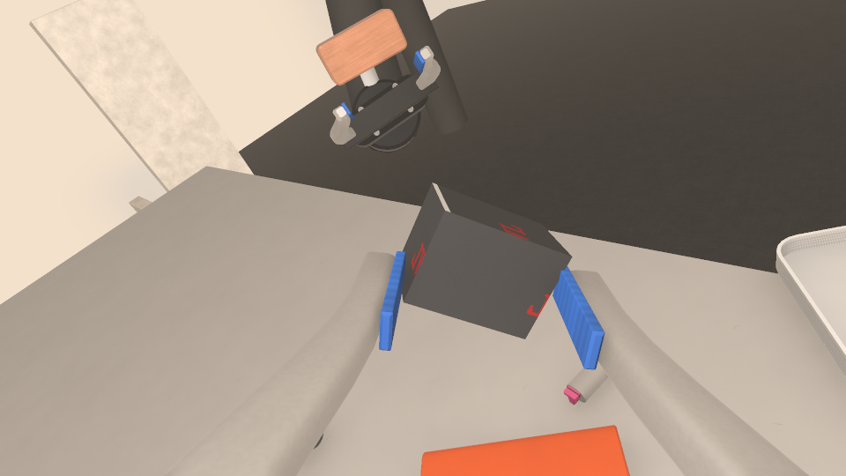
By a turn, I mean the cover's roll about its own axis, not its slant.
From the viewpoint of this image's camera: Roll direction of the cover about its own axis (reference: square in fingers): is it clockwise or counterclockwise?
clockwise
